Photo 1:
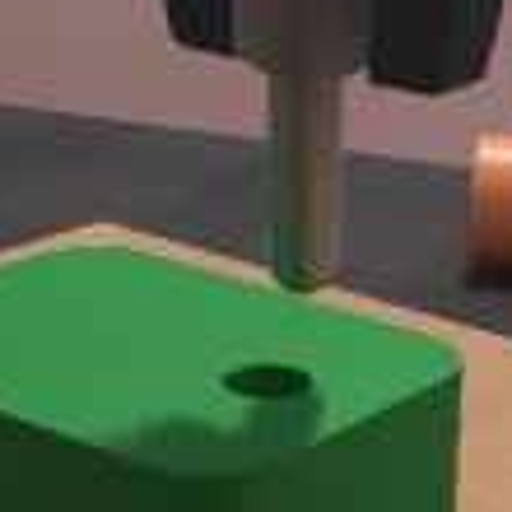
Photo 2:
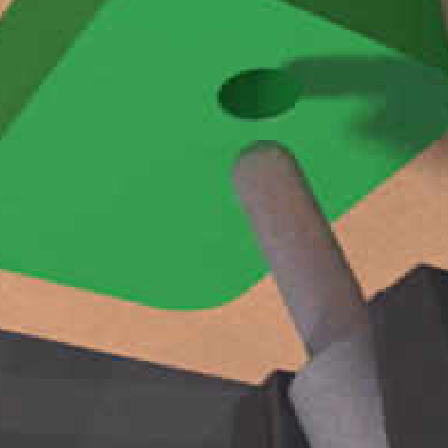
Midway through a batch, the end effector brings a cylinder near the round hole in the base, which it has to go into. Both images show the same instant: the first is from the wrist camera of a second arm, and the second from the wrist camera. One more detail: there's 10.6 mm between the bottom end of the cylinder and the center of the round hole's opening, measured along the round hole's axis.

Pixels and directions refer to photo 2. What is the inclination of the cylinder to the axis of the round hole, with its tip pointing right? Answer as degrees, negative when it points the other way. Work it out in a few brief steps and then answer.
Tip at [253, 149]
30 mm back along its center line: [358, 372]
If it were straight, that would be at [276, 394]
The difference has a component of 84.0 px right
At about 10.0 px/mm, that's 84.0 / 10.0 = 8.4 mm
Its rear end leans asin(8.4 / 30) = 16° that way, so its tip points left
Answer: -16

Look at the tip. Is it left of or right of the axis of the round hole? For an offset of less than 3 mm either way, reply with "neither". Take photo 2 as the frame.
neither

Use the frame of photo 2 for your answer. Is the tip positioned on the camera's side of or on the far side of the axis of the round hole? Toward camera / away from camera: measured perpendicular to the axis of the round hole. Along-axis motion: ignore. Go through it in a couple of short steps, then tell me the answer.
Photo 2: tip at [253, 149], round hole at [260, 96]
Photo 1: tip at [302, 287], round hole at [267, 380]
Let g be the gap along the axis, d the offset away from photo 2's camera, and s the offset to the right in photo 2
s ≈ -1.4 mm
In photo 2 it looks 5.9 mm out along the axis: 0.78 g + 0.62 d = 5.9
In photo 1 it looks 3.9 mm across the axis (right is positive): -1.0 d - 0.05 s = 3.9
Solving: g = 10.6 mm, d = -3.8 mm
Answer: Camera's side

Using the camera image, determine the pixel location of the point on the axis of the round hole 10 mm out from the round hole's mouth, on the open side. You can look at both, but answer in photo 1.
[266, 295]

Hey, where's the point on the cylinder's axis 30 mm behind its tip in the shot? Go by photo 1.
[306, 38]

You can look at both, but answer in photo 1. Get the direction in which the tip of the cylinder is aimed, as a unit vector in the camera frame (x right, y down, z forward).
[-0.08, 0.72, 0.69]

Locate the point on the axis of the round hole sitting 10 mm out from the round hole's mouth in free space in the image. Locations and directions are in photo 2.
[267, 164]

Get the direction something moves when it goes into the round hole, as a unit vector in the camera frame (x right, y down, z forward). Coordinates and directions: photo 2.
[-0.09, -0.88, 0.47]

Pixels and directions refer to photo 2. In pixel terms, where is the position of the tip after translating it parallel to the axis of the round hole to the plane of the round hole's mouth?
[246, 77]

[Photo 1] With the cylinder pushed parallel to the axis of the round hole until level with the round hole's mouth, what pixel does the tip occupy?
[301, 376]
